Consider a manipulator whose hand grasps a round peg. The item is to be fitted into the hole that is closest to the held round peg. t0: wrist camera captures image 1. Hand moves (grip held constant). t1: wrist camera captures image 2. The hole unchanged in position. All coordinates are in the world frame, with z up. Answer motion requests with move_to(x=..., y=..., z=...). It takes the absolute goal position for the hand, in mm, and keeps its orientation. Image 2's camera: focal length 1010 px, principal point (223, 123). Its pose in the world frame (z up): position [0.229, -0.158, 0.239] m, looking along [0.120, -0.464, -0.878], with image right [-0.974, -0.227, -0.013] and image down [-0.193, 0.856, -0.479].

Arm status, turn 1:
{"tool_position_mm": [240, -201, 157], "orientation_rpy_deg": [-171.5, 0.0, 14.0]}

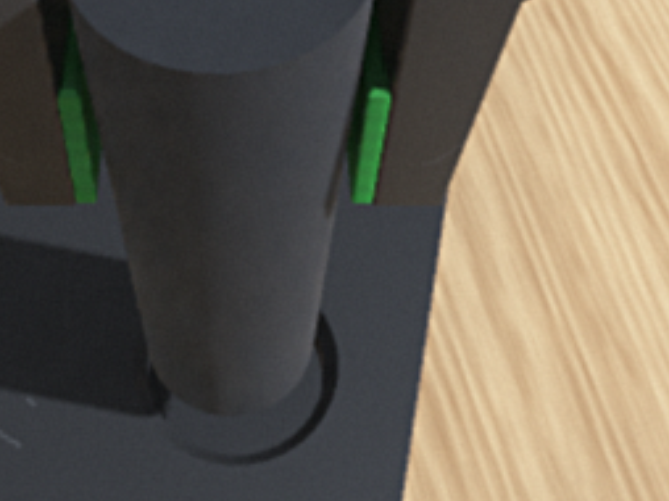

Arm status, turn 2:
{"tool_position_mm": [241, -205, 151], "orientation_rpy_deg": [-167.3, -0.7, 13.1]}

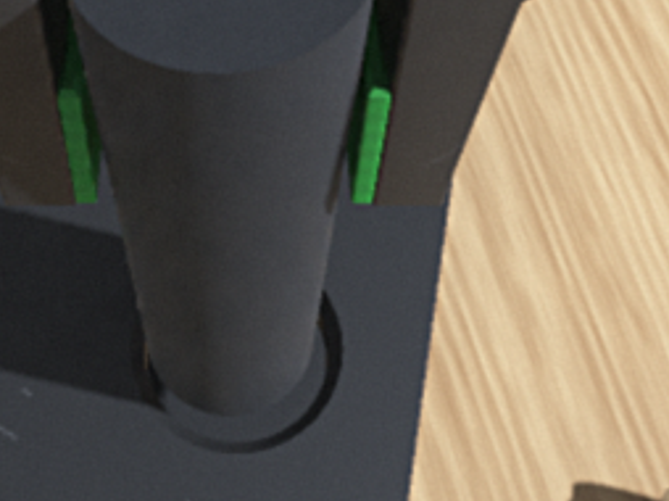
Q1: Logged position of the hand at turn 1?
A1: [240, -201, 157]
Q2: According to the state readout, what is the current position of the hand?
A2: [241, -205, 151]
